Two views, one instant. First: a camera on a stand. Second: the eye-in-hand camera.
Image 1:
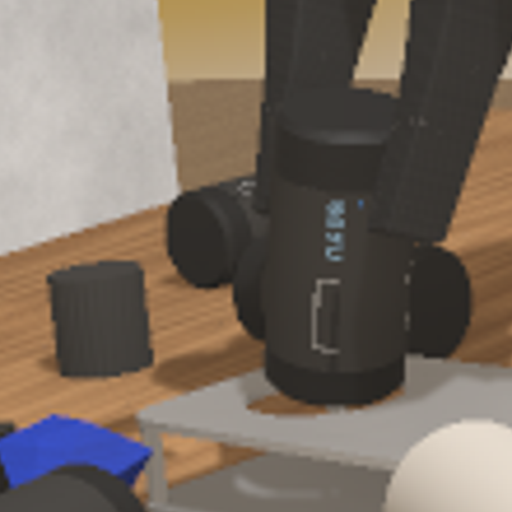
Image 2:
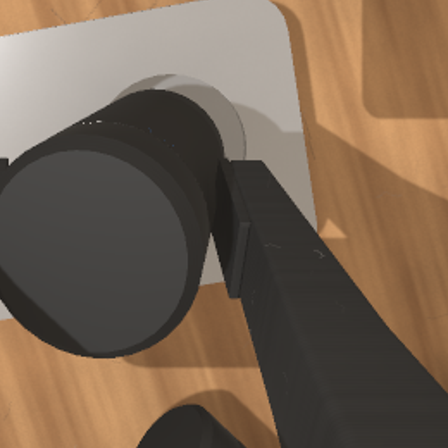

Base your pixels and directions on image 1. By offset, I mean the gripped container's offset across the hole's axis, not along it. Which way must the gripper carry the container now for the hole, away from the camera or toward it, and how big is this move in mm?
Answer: Away from the camera, 3 mm.
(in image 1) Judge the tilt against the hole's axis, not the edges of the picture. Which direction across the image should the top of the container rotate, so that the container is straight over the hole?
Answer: Left
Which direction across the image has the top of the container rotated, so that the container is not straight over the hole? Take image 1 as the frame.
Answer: Right
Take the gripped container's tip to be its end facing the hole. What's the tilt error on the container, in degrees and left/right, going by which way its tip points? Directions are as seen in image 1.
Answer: 8° left
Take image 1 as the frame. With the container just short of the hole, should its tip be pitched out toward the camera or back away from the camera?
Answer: Out toward the camera
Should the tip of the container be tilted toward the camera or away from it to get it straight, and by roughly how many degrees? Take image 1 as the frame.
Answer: Toward the camera, 13°
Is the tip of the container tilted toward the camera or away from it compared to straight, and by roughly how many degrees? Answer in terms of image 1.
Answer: Away from the camera, 13°
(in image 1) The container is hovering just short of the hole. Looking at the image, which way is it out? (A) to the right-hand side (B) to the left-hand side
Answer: A
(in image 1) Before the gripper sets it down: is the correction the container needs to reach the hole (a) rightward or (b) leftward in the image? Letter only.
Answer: b
